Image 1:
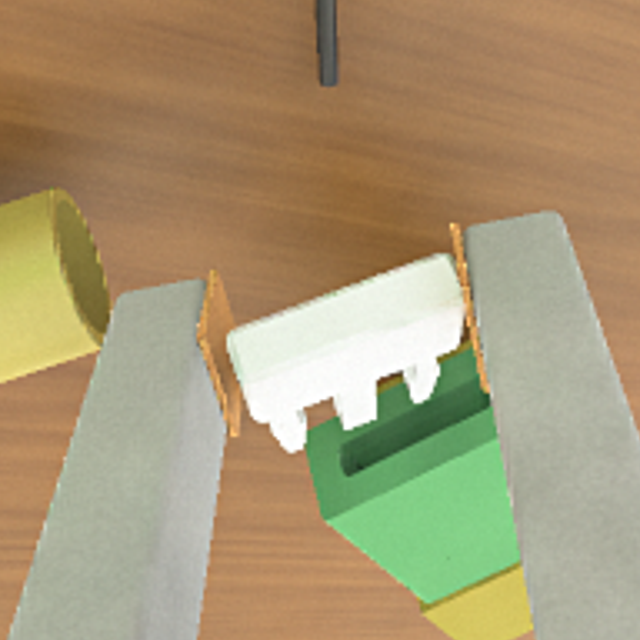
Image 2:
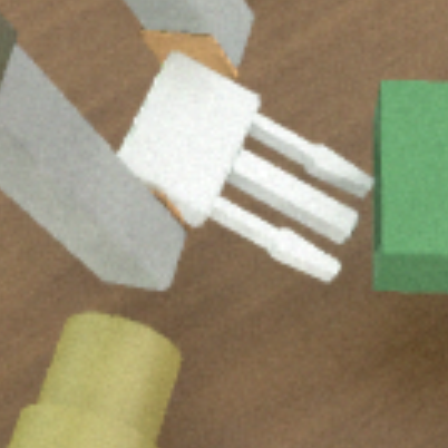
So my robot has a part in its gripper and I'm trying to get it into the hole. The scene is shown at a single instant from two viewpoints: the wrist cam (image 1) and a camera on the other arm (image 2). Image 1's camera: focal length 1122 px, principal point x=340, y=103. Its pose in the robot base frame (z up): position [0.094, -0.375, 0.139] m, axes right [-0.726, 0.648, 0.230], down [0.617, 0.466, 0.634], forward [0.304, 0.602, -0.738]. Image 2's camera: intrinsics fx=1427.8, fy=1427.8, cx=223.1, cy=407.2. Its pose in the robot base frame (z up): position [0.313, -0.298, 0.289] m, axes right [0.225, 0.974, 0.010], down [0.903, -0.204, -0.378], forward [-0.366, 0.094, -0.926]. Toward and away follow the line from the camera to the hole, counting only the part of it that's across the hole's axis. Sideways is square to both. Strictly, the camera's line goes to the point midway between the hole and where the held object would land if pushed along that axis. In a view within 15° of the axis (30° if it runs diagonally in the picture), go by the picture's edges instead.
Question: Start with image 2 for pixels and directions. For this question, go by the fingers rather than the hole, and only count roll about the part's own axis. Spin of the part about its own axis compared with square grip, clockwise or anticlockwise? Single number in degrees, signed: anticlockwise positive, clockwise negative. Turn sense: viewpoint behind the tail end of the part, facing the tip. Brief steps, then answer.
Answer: Across its tip, its midline runs from x=332, y=278 to x=370, y=183
Square in the fingers, that would run from x=327, y=283 to x=375, y=178
So it's rolled about 13° anticlockwise
So: +13

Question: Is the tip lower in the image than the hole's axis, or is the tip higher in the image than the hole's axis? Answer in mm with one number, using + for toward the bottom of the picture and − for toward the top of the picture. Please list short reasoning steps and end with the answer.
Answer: Tip at x=351, y=230, hole at x=377, y=185
Gap along the axis ≈ 4.8 mm
Pushed straight in, it lands at x=375, y=231
Its miss has a component of 46.1 px toward the bottom of the picture
Scale that way ≈ 4.99 px/mm
Offset = 46.1 / 4.99 = 9.2 mm
So: +9.2

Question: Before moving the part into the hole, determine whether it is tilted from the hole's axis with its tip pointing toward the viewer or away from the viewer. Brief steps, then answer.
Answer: If it were straight, the part would be seen about 85° from end-on
It's seen about 79° from end-on
Its tail end leans 85 - 79 = 6° toward the viewer, so its tip points away from the viewer
So: away

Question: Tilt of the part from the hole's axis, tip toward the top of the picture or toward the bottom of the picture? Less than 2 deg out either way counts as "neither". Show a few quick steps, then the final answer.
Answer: Tip at x=351, y=230
30 mm back along its center line: x=222, y=158
If it were straight, that would be at x=203, y=225
The difference has a component of 67.4 px toward the top of the picture
At about 5.03 px/mm, that's 67.4 / 5.03 = 13.4 mm
Its tail end leans asin(13.4 / 30) = 27° that way, so its tip points toward the bottom of the picture
So: down

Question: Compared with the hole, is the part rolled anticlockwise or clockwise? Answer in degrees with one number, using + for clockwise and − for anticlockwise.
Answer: -3
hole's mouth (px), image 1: x=417, y=424
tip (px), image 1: x=355, y=412
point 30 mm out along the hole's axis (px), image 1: x=336, y=338
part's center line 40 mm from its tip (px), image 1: x=349, y=335
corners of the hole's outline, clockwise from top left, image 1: x=335, y=446, x=489, y=369, x=502, y=401, x=344, y=479
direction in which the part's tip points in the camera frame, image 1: [0.03, 0.50, 0.87]
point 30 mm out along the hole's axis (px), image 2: x=228, y=179
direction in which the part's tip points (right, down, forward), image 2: [0.87, 0.46, 0.17]
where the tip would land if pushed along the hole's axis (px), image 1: x=367, y=424

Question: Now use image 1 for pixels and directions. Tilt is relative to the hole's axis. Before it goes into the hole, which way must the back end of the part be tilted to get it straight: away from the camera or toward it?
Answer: The back end must be tilted 25° away from the camera.
